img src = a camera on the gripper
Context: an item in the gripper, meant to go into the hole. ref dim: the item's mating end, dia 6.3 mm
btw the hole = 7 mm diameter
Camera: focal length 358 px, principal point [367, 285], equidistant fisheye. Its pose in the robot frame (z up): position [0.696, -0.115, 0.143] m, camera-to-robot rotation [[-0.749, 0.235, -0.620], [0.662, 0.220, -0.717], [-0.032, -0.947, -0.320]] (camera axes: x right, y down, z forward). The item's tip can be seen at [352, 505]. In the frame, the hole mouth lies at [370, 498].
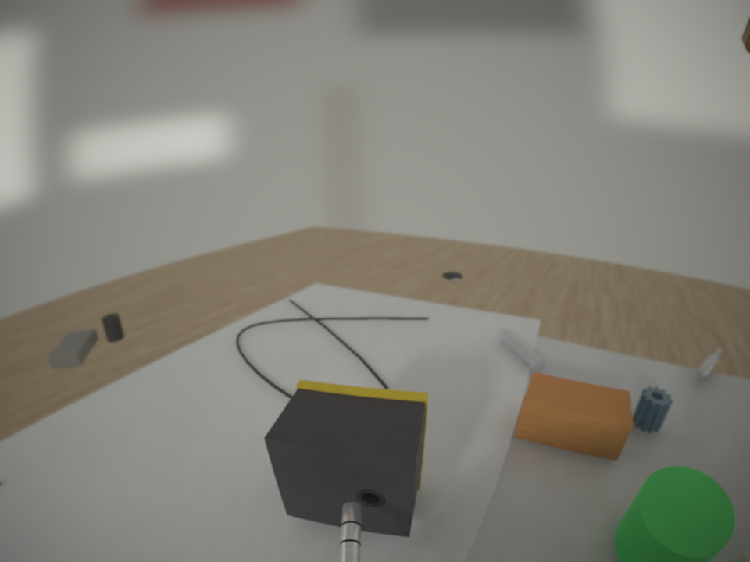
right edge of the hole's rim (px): [379, 500]
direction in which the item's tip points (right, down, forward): [0.00, -0.30, 0.95]
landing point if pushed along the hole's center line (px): [357, 488]

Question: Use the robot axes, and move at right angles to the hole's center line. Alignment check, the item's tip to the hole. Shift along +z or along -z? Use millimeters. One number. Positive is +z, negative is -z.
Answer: -4.7

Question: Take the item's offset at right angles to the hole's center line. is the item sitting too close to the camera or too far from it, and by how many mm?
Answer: too close to the camera, 3.7 mm

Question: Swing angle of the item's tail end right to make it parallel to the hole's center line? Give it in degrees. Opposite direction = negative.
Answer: -12.1

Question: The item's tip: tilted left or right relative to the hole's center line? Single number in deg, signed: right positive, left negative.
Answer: -12.1

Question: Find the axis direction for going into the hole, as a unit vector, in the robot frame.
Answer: [-0.81, -0.59, 0.00]

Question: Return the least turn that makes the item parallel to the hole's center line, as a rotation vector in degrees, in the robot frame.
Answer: [-1, 1, -13]

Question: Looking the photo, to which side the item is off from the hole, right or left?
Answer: Left
